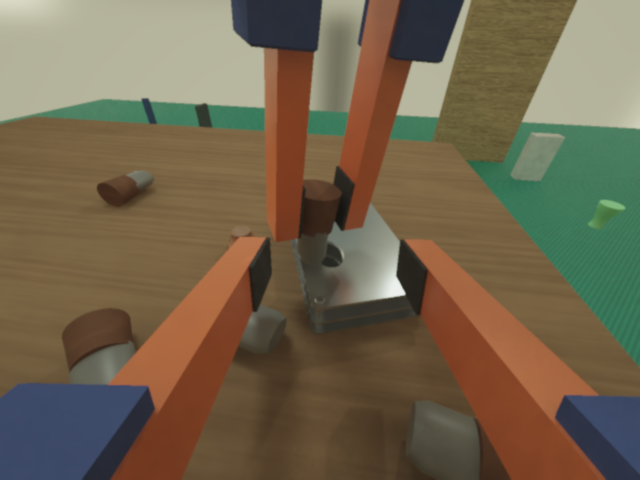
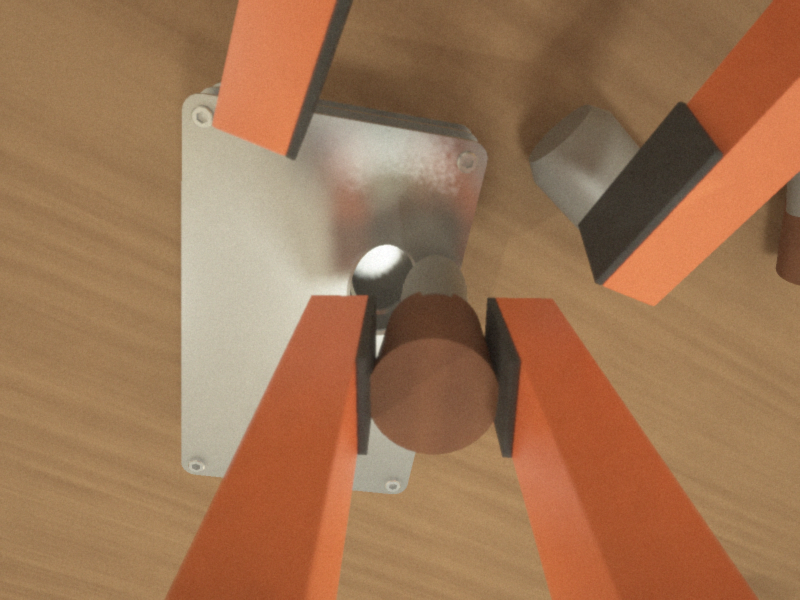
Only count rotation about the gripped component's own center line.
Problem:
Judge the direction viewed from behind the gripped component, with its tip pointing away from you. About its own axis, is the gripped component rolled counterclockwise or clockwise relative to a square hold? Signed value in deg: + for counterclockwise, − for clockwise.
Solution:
-1

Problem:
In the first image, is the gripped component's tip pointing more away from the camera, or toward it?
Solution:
Away

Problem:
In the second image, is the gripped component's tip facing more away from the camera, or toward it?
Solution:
Away

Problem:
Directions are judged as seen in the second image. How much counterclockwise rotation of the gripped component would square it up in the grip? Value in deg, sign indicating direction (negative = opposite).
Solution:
1

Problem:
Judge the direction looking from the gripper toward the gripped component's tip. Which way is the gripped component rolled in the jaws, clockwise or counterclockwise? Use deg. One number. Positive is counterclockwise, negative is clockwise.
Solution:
-1
